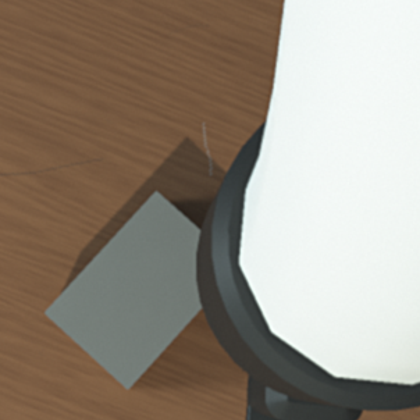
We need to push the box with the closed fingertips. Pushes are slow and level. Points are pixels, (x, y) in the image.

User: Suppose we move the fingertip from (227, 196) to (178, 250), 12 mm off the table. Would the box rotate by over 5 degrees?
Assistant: No.
